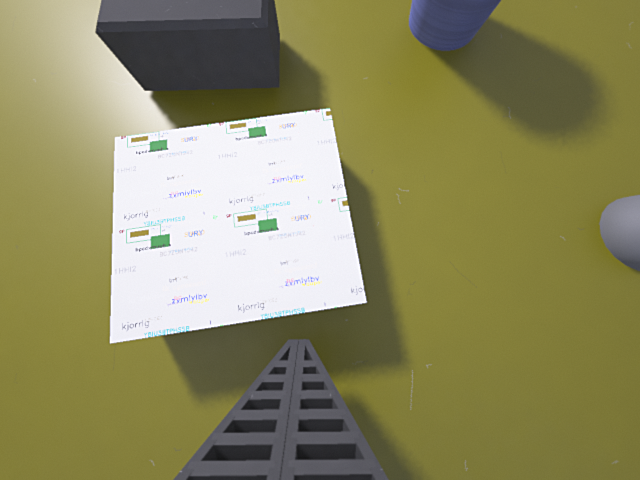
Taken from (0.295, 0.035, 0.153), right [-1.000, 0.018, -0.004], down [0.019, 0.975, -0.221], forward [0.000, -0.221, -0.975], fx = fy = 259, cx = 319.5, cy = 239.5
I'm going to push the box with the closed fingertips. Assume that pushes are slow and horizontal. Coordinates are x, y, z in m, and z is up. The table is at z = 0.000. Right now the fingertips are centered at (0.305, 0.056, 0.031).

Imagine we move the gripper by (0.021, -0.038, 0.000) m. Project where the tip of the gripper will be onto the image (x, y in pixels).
(254, 261)

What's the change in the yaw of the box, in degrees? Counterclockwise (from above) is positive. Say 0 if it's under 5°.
0
